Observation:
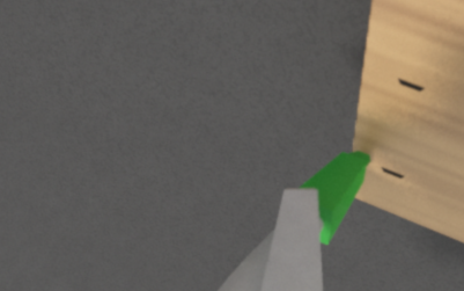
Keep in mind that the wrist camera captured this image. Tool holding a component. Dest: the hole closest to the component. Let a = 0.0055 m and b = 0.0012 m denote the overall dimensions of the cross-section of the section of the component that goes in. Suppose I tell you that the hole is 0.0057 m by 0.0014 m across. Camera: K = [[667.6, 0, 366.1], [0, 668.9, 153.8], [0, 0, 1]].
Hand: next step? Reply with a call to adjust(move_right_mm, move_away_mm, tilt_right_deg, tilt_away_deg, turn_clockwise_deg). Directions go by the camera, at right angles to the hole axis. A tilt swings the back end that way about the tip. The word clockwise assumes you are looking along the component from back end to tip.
adjust(7.9, 1.3, 5, 10, 3)
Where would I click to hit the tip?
[364, 153]
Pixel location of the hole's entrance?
[392, 173]
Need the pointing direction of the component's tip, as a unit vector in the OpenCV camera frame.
[0.41, -0.50, 0.76]
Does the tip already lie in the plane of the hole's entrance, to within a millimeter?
yes
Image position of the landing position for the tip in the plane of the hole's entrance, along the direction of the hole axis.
[364, 152]
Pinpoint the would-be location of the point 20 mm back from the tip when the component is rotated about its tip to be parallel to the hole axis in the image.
[325, 217]
